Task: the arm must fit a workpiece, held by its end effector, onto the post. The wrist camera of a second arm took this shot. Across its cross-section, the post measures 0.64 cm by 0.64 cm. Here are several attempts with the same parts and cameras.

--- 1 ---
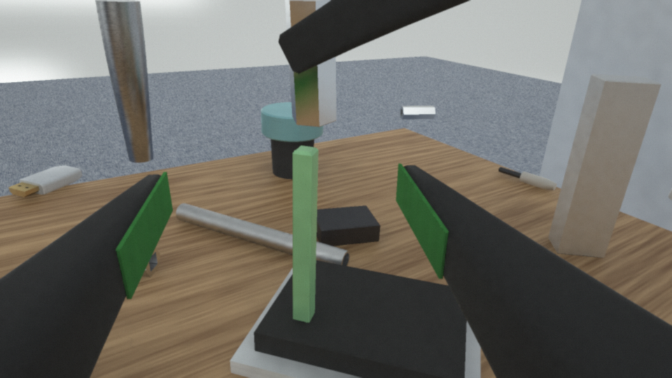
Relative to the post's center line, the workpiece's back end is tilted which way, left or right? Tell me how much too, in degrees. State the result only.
left, 3 deg
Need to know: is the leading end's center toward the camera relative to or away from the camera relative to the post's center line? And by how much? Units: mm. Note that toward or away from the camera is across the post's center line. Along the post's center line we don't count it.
away, 6.6 mm
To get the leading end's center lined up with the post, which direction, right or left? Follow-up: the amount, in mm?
left, 2.5 mm
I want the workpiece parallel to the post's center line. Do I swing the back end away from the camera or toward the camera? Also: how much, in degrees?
away, 5 deg
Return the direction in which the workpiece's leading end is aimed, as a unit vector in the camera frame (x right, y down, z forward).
[0.01, 0.87, 0.49]

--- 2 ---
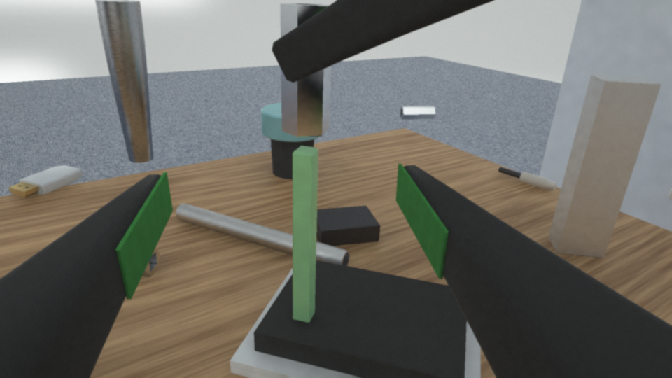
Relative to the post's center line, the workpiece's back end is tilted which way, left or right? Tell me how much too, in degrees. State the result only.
0 deg
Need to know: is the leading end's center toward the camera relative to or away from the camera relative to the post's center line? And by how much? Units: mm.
0.0 mm
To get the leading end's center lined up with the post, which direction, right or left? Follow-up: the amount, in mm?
0.0 mm
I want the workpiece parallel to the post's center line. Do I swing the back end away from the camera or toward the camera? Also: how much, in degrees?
0 deg
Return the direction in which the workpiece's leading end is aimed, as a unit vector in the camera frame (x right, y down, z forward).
[-0.04, 0.91, 0.41]

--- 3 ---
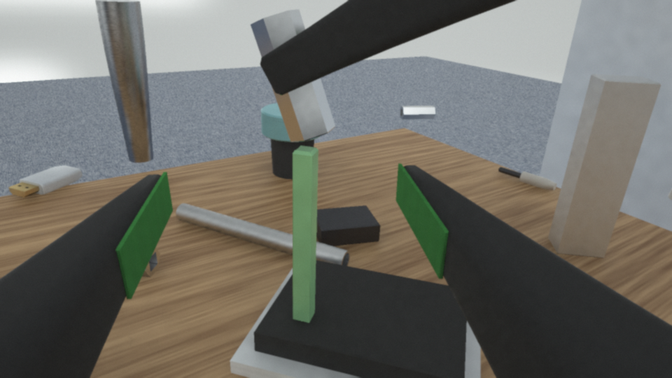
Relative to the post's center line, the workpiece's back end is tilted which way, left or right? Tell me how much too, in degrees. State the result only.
left, 19 deg
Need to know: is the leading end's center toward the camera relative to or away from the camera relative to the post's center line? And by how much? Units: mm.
away, 1.2 mm
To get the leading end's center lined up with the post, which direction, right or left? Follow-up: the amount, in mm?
left, 2.3 mm
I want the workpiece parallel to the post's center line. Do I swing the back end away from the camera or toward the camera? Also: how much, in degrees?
toward, 8 deg
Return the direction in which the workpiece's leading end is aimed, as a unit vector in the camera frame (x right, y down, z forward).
[0.29, 0.91, 0.29]

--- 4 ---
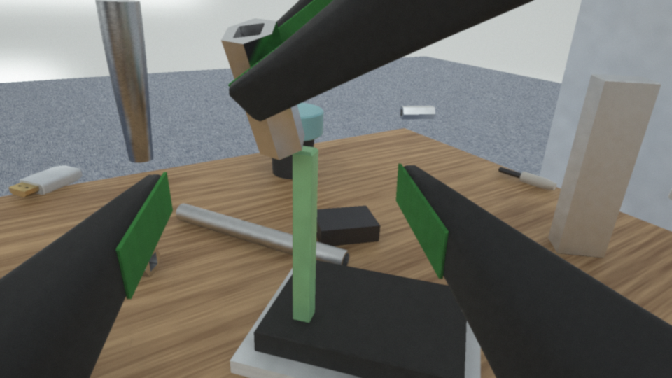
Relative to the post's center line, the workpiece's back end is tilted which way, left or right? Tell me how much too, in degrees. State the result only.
left, 12 deg
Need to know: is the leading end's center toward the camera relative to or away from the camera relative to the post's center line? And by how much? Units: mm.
toward, 3.7 mm
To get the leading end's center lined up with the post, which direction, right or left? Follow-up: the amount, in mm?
right, 6.7 mm
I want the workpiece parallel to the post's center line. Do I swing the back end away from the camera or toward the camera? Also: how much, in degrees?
away, 18 deg
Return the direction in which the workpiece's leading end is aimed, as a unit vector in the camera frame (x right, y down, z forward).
[0.15, 0.72, 0.68]

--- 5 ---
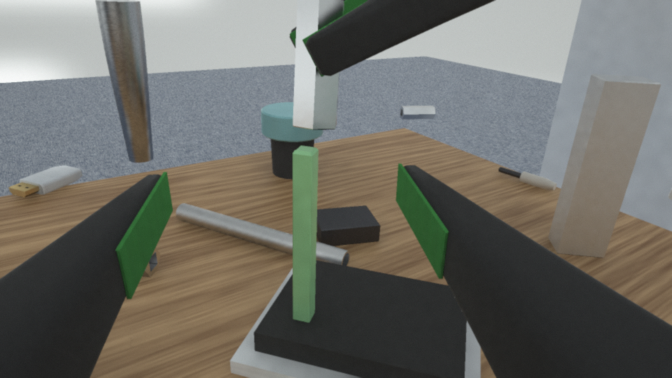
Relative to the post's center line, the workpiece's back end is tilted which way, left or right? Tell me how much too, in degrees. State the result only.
right, 2 deg
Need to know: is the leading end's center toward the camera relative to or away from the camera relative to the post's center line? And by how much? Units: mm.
away, 0.5 mm
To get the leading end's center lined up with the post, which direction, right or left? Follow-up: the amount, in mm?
left, 2.7 mm
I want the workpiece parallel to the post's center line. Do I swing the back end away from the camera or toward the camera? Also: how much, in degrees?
toward, 7 deg
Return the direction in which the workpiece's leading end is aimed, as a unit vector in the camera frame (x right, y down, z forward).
[-0.06, 0.96, 0.29]

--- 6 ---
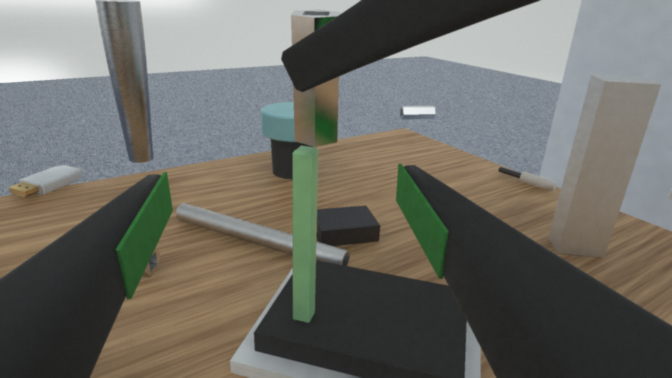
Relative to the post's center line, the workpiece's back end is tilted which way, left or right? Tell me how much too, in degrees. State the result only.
left, 1 deg
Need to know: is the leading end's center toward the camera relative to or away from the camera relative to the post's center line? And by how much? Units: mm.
toward, 1.1 mm
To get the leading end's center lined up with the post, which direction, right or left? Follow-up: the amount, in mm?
left, 3.3 mm
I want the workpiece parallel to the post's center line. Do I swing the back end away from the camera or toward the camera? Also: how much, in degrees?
away, 5 deg
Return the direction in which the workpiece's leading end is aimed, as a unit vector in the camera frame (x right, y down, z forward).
[-0.02, 0.87, 0.49]

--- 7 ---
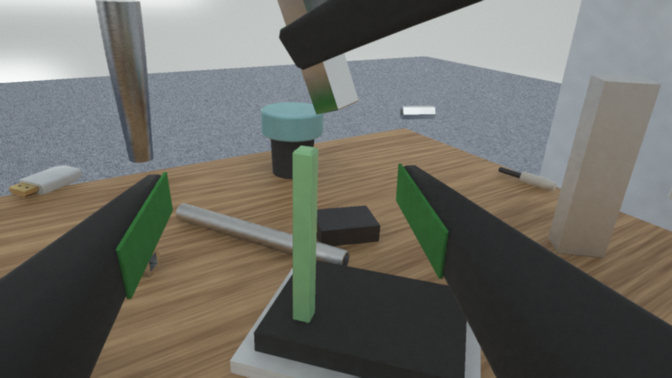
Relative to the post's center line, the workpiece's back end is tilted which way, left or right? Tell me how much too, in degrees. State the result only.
left, 20 deg
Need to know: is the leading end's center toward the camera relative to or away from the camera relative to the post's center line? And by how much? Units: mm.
toward, 2.8 mm
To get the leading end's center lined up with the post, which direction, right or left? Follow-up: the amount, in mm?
left, 8.8 mm
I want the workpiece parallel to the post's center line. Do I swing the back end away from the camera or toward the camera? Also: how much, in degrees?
toward, 5 deg
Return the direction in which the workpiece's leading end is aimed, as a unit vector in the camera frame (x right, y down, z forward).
[0.31, 0.89, 0.33]
